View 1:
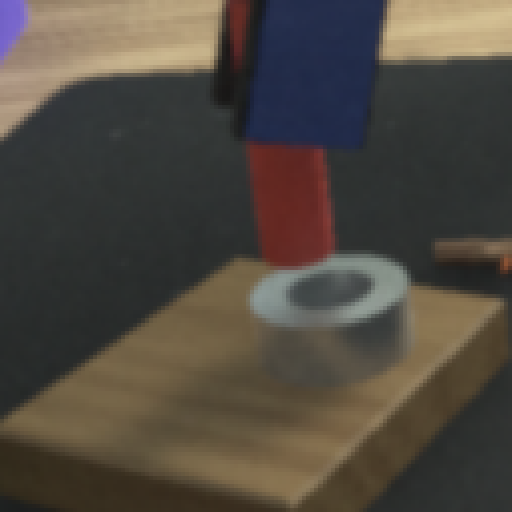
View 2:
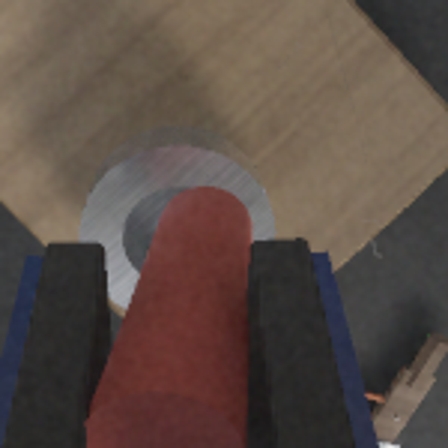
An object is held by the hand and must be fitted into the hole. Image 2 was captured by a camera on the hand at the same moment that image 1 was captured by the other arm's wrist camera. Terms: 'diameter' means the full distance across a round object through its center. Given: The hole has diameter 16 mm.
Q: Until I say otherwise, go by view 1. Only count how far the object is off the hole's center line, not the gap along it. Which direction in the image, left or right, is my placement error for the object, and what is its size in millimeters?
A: Left, 4.7 mm
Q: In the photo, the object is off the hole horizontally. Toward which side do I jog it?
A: The right side
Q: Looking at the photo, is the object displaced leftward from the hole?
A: Yes
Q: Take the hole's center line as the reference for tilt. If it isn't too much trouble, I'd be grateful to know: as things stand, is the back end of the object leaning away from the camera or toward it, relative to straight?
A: Toward
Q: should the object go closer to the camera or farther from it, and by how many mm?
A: closer to the camera, 3.0 mm
